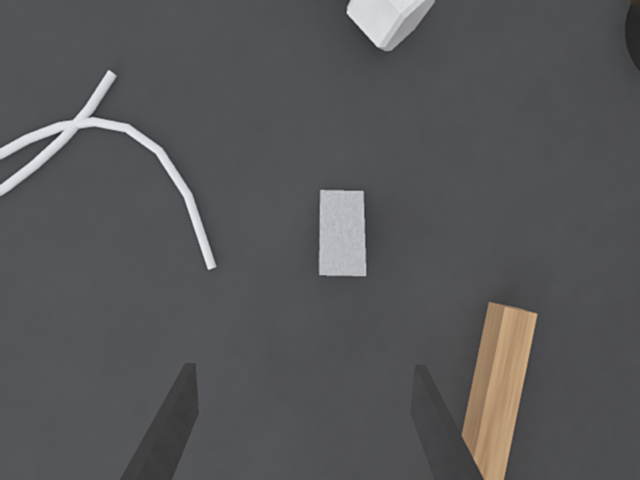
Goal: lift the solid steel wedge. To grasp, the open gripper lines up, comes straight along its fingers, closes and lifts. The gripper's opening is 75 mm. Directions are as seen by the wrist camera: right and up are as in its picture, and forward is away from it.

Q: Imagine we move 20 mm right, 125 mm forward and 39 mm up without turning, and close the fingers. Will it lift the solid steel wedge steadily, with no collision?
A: Yes.

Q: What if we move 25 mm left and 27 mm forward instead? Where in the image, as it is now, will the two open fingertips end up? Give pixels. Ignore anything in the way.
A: [157, 362] and [336, 363]

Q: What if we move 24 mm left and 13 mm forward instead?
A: [145, 373] and [340, 374]

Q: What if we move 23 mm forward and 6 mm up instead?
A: [216, 350] and [398, 351]

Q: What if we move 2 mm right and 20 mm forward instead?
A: [219, 367] and [405, 368]
